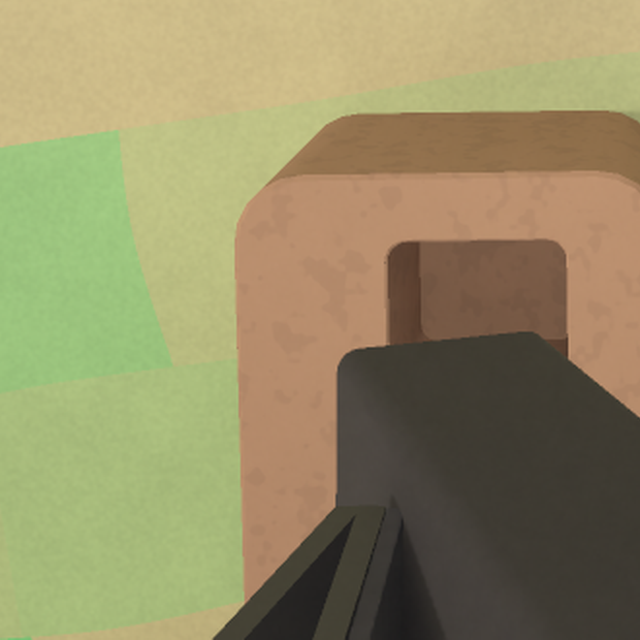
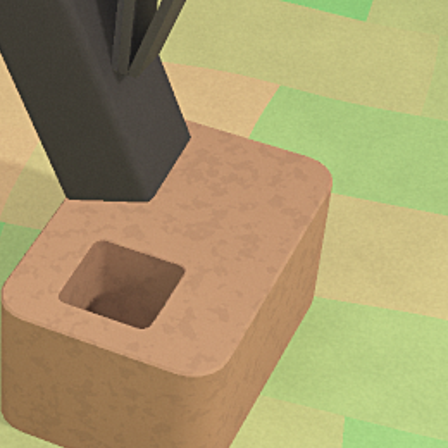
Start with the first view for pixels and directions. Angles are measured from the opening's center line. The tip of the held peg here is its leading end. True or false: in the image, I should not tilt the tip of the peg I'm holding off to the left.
True

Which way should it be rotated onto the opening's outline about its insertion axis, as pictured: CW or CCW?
CCW

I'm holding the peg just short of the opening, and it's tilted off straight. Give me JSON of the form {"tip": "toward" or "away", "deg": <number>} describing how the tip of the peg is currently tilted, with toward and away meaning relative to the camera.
{"tip": "away", "deg": 12}

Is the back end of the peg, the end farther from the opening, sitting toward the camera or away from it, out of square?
Toward the camera

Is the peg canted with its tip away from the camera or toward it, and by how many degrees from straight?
Tip away from the camera, 12°
